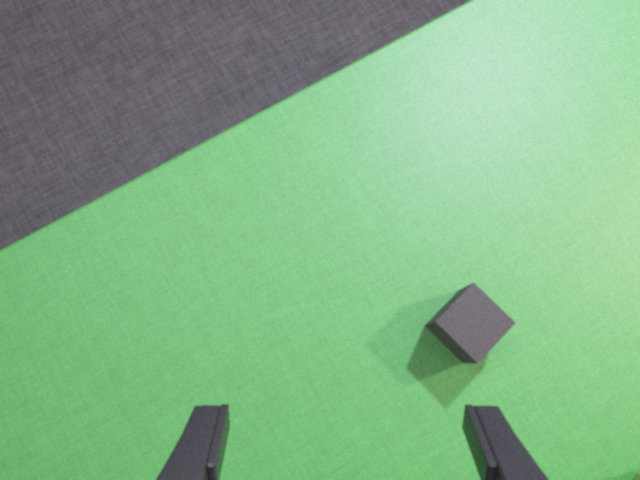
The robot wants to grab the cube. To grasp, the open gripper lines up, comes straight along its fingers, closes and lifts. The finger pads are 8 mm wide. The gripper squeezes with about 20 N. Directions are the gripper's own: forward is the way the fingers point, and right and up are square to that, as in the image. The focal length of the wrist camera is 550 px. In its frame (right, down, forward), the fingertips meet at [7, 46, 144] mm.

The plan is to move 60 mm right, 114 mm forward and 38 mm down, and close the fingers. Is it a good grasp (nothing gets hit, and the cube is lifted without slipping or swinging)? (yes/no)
yes

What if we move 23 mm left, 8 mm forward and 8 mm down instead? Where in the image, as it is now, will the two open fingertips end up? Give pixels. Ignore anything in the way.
[151, 420] and [370, 420]

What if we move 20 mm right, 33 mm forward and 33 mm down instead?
[308, 427] and [487, 427]

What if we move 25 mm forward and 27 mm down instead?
[245, 429] and [434, 430]
